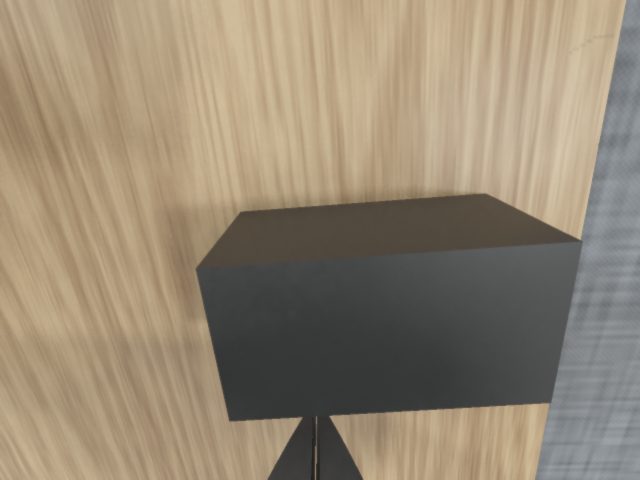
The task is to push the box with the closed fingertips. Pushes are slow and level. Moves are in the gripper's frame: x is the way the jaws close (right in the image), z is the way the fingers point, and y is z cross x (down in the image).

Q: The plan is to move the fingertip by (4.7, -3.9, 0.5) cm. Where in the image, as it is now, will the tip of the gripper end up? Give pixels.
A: (511, 305)

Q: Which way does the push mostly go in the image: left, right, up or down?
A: right

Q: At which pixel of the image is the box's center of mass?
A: (373, 293)

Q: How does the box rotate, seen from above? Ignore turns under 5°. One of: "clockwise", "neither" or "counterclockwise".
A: counterclockwise

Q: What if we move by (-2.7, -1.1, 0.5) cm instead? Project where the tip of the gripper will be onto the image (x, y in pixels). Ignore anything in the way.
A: (218, 380)

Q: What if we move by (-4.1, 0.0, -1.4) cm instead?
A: (151, 472)

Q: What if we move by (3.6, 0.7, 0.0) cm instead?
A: (440, 439)
